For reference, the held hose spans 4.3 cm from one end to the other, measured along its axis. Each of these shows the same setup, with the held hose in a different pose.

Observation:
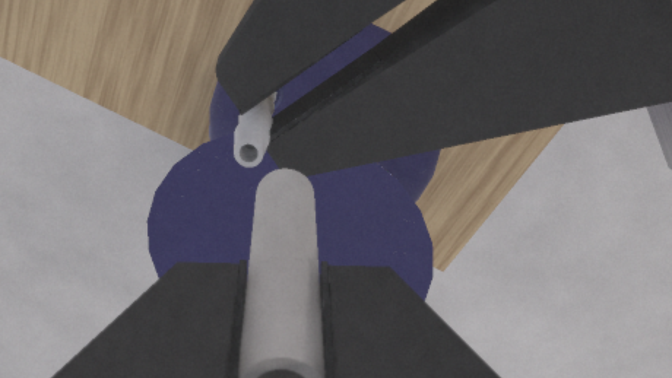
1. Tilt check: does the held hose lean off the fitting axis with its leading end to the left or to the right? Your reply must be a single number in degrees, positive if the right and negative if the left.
-1
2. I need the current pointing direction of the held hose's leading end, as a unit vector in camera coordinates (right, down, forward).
[0.00, -0.60, 0.80]

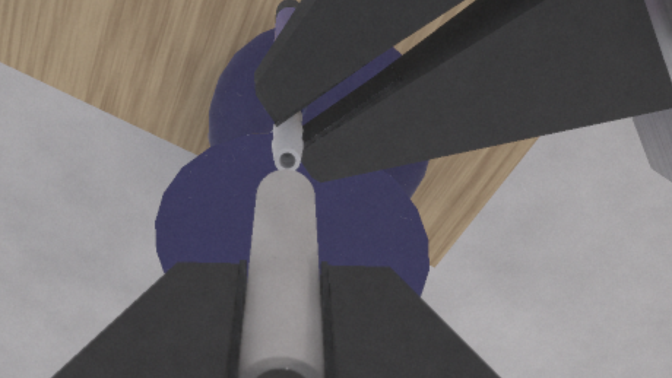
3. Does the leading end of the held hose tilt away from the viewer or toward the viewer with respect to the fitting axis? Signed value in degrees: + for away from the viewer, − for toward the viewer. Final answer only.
0
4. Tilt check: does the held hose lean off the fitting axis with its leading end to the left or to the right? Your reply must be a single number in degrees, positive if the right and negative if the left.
0
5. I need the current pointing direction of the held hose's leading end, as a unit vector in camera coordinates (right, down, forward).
[0.01, -0.59, 0.81]
